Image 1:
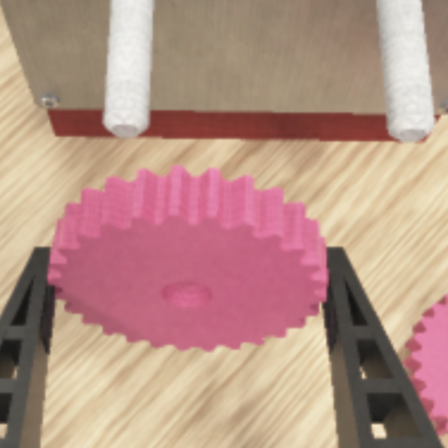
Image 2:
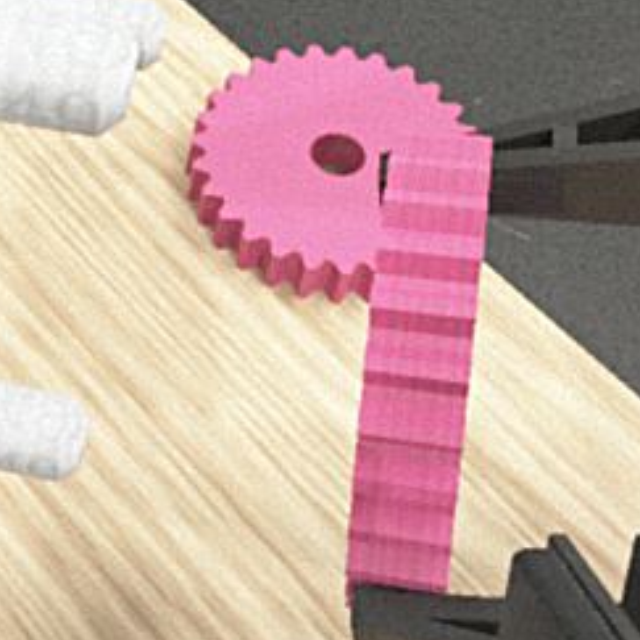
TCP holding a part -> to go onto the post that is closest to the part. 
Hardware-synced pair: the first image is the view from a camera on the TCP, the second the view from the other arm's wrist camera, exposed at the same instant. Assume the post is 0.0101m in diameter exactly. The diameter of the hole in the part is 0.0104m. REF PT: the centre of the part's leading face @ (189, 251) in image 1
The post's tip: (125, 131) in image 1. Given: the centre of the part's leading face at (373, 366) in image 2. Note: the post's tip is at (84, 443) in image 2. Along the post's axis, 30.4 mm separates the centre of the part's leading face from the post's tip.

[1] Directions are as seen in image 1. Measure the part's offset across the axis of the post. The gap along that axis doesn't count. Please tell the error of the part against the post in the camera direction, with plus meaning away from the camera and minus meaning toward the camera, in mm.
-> -5.4 mm
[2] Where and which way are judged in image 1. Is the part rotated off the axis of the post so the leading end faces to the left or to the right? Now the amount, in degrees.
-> 3 deg right
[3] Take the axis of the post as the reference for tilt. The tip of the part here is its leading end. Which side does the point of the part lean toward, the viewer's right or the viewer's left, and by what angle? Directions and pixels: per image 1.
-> The viewer's right, 3°
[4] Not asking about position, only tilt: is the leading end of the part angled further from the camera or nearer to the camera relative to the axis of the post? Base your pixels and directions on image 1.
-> further
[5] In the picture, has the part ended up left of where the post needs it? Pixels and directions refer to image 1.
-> No
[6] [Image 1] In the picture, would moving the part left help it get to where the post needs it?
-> Yes
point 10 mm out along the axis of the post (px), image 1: (123, 171)
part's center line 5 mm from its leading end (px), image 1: (188, 272)
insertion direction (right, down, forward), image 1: [0.02, -0.94, 0.33]
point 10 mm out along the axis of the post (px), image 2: (171, 461)
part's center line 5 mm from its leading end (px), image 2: (419, 372)
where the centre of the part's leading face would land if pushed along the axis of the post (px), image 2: (107, 316)
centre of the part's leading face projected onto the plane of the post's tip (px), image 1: (191, 120)
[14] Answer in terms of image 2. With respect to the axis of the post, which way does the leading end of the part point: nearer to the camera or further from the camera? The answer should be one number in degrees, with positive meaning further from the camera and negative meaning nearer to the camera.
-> 10
